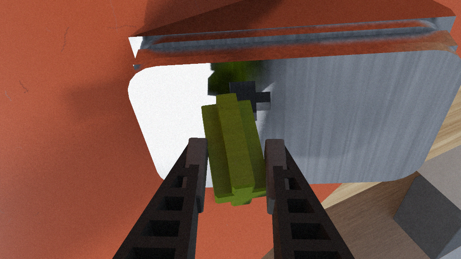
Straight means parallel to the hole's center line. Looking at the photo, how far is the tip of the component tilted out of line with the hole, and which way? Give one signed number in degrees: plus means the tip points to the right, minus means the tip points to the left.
-11°
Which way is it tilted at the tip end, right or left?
left
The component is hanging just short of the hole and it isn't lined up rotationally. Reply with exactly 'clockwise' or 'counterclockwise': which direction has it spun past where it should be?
clockwise
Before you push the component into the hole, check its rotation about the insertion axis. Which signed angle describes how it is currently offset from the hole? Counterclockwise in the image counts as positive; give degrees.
-5°
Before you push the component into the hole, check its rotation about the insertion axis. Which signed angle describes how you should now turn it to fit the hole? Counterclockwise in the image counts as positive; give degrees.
+5°
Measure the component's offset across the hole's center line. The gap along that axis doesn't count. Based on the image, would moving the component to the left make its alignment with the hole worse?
Yes
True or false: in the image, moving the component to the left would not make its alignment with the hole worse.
False
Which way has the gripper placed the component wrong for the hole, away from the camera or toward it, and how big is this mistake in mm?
Toward the camera, 1.7 mm.
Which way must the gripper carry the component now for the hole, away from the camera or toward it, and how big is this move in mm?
Away from the camera, 1.7 mm.
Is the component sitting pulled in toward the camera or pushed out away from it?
Pulled in toward the camera, 1.7 mm.
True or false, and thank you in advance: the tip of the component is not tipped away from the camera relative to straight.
True
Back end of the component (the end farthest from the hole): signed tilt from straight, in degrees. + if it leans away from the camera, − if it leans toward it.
14°
